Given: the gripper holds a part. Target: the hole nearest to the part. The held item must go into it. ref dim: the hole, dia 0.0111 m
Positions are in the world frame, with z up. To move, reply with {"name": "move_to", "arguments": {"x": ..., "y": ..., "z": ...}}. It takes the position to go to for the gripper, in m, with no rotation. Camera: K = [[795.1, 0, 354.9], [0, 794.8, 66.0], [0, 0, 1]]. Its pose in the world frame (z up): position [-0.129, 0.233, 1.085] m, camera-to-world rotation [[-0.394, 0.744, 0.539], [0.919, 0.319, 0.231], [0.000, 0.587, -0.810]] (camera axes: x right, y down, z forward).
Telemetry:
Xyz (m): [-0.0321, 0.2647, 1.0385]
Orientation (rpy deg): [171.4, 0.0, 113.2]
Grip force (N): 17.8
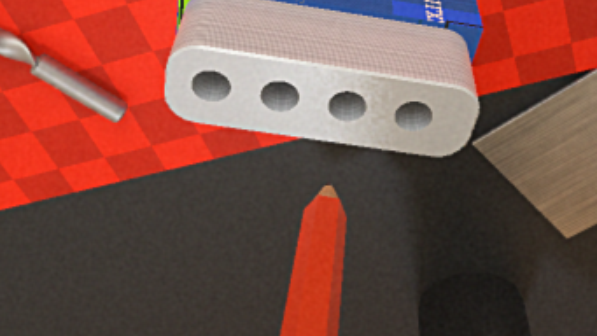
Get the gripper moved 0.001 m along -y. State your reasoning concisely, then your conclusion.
Now at [-0.0321, 0.2647, 1.0385]
Move by [0.0000, -0.0010, 0.0000]
x: -0.0321 + 0.0000 = -0.0321
y: 0.2647 - 0.0010 = 0.2637
z: 1.0385 + 0.0000 = 1.0385
Answer: {"name": "move_to", "arguments": {"x": -0.0321, "y": 0.2637, "z": 1.0385}}

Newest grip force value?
17.8 N
